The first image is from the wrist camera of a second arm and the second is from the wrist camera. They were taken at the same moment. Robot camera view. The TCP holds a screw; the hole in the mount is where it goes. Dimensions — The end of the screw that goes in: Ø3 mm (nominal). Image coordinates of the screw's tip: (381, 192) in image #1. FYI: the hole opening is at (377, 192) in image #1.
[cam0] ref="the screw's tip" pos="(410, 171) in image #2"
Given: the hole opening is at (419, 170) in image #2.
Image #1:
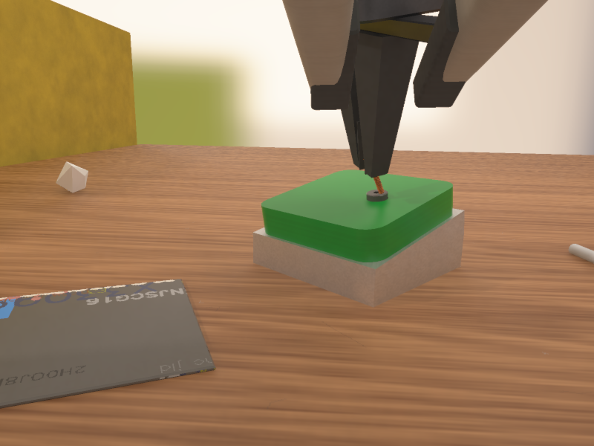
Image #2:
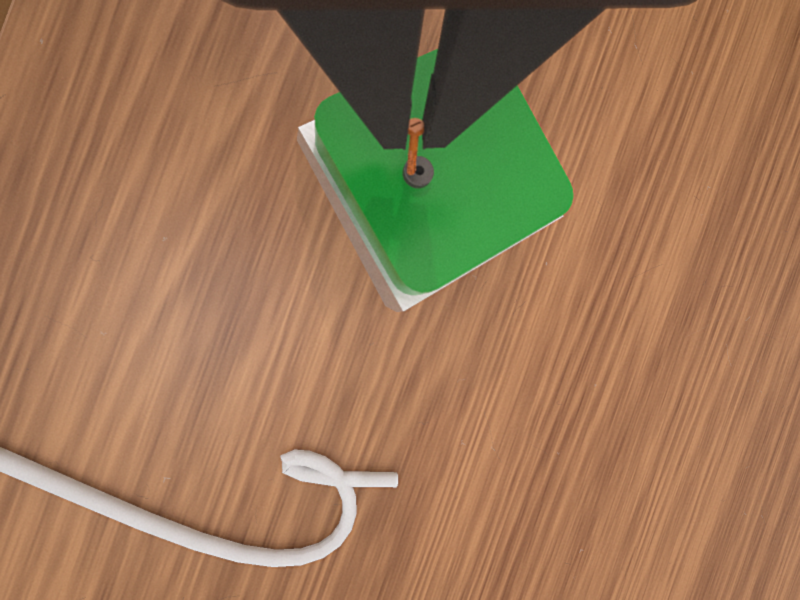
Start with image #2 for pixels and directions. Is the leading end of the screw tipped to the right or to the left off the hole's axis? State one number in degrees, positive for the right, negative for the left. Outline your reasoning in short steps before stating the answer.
Leading end at (410, 171)
20 mm back along its center line: (415, 128)
If it were straight, that would be at (425, 147)
The difference has a component of 9.6 px to the left
At about 3.18 px/mm, that's 9.6 / 3.18 = 3.0 mm
Its tail end leans asin(3.0 / 20) = 9° that way, so its leading end points to the right
Final answer: 9
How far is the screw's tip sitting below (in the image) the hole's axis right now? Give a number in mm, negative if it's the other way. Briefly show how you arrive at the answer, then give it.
Leading end at (410, 171), hole at (419, 170)
Gap along the axis ≈ 0.6 mm
Pushed straight in, it lands at (410, 172)
Its miss has a component of 2.9 px toward the bottom of the picture
Scale that way ≈ 2.73 px/mm
Offset = 2.9 / 2.73 = 1.1 mm
Final answer: 1.1
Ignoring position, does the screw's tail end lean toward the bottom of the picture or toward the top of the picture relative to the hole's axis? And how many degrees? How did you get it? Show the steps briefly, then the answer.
Leading end at (410, 171)
20 mm back along its center line: (415, 128)
If it were straight, that would be at (425, 147)
The difference has a component of 20.7 px toward the top of the picture
At about 3.17 px/mm, that's 20.7 / 3.17 = 6.5 mm
Its tail end leans asin(6.5 / 20) = 19° that way, so its leading end points toward the bottom of the picture
Final answer: Up, 19°
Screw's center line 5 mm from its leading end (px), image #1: (378, 184)
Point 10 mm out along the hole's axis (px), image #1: (376, 173)
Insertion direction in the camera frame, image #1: [0.11, 0.93, 0.36]
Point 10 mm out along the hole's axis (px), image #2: (426, 159)
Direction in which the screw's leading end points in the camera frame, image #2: [-0.03, 0.39, 0.92]
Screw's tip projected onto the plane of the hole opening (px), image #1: (381, 193)
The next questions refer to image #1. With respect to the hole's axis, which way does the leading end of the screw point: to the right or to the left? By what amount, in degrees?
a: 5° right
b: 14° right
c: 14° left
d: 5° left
b
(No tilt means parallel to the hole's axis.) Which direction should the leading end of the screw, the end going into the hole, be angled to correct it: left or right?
left
